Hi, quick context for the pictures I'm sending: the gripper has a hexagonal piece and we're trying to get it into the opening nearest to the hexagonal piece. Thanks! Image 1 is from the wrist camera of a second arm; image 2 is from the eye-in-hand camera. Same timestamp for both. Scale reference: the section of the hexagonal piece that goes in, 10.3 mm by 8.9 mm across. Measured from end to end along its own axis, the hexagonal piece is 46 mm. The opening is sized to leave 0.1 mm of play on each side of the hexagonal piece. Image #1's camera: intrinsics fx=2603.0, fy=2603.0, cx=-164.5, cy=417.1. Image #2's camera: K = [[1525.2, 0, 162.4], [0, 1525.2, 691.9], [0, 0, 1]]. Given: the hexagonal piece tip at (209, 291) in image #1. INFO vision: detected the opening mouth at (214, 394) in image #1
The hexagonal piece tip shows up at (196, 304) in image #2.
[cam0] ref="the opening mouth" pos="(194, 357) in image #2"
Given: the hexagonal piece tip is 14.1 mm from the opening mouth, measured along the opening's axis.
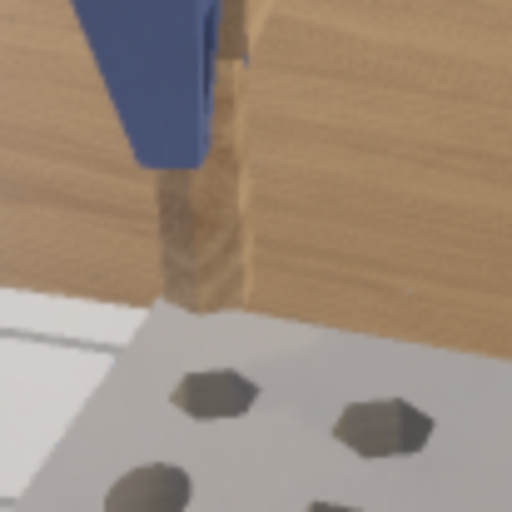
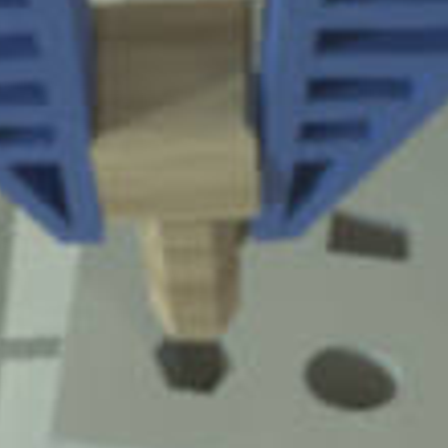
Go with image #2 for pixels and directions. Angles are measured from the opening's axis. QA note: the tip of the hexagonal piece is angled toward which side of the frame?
Right
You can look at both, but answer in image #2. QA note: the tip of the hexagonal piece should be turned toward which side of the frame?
Left
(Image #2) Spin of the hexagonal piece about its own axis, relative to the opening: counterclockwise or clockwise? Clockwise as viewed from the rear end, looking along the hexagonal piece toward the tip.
Counterclockwise
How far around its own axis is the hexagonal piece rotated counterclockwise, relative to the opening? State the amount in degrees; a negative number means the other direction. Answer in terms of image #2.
8
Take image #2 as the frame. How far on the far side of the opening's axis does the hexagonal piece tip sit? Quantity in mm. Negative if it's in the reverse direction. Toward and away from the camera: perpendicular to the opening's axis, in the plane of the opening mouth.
-0.1
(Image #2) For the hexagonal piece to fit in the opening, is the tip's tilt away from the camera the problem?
Yes
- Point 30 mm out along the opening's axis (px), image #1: (205, 167)
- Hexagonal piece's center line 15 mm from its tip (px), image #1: (202, 171)
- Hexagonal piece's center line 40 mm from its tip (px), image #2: (175, 103)
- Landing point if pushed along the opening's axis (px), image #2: (195, 358)
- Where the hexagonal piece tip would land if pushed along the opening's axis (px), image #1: (213, 394)
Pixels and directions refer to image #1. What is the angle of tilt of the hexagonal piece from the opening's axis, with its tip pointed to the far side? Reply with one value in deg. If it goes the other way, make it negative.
-4
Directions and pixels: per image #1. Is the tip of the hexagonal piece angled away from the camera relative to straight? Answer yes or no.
no
